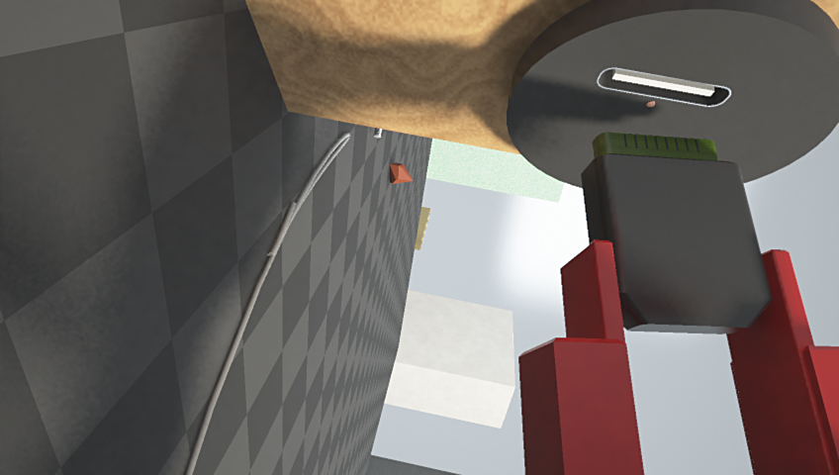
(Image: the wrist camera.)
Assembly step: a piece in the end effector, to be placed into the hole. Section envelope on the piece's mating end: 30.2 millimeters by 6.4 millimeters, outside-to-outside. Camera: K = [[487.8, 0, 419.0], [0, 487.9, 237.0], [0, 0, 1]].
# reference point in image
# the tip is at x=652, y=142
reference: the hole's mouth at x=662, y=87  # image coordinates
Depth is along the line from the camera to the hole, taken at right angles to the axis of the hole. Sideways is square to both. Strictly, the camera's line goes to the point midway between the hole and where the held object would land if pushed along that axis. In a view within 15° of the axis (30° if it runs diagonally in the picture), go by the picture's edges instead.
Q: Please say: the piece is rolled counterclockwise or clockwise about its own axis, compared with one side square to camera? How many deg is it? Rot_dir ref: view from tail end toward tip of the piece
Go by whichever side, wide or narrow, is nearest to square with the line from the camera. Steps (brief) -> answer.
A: Across its tip, its midline runs from x=594, y=138 to x=709, y=146
Square to the camera, that would run from x=589, y=156 to x=723, y=126
So it's rolled about 35° clockwise
Answer: Clockwise, 35°

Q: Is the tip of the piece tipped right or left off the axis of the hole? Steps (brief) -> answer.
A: Tip at x=652, y=142
30 mm back along its center line: x=673, y=256
If it were straight, that would be at x=648, y=254
The difference has a component of 25.2 px right
At about 4.93 px/mm, that's 25.2 / 4.93 = 5.1 mm
Its tail end leans asin(5.1 / 30) = 10° that way, so its tip points left
Answer: Left

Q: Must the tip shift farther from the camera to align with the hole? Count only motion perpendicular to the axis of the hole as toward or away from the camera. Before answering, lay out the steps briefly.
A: Tip at x=652, y=142, hole at x=662, y=87
Gap along the axis ≈ 12.2 mm
Pushed straight in, it lands at x=654, y=102
Its miss has a component of 14.0 px farther from the camera
Scale that way ≈ 2.56 px/mm
Offset = 14.0 / 2.56 = 5.5 mm
Answer: No

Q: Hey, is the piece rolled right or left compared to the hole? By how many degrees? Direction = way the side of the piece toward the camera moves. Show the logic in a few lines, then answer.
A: Across its tip, its midline runs from x=594, y=138 to x=709, y=146
Matched to the hole, that would run from x=592, y=140 to x=712, y=143
So it's rolled about 5° right
Answer: Right, 5°
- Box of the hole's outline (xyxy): [594, 66, 735, 107]
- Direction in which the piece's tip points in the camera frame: [0.01, -0.93, 0.36]
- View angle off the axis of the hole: 51°
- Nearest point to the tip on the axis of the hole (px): x=661, y=128
